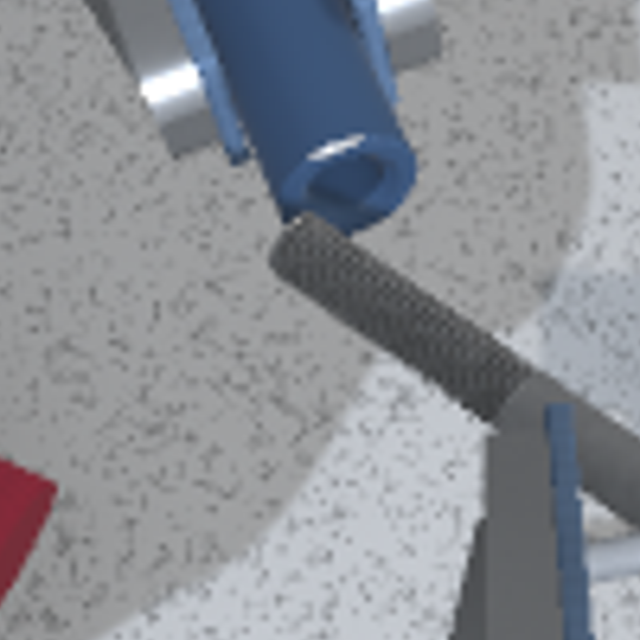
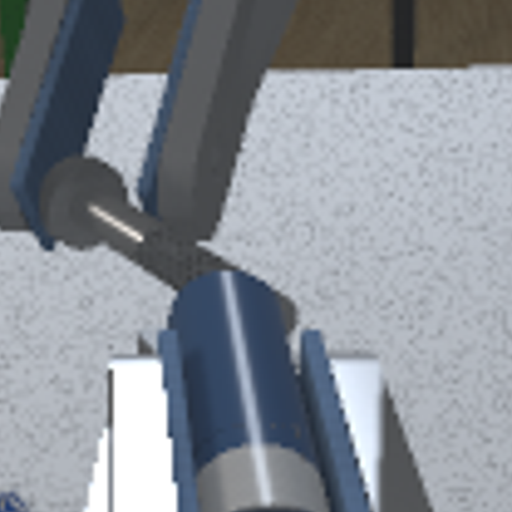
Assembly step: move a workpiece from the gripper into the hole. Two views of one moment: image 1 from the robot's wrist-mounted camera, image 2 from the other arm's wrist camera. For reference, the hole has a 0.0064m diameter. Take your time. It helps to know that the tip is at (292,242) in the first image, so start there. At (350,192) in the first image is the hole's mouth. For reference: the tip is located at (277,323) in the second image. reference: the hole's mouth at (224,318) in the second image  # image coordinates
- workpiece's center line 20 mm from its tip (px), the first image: (486,377)
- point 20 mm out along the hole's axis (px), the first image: (437,390)
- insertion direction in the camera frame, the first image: [-0.35, -0.82, 0.44]
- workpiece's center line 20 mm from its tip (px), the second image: (174,259)
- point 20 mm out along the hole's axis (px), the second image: (209,232)
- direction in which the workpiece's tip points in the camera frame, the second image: [0.50, 0.44, -0.75]
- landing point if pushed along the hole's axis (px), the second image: (278,330)
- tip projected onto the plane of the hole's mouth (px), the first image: (286,228)
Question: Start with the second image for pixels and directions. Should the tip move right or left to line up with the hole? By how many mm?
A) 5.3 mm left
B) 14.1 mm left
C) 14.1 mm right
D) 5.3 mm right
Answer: A
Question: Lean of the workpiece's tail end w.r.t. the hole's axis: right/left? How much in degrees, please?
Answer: 30° left
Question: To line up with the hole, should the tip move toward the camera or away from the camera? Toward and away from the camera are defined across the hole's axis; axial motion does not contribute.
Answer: toward
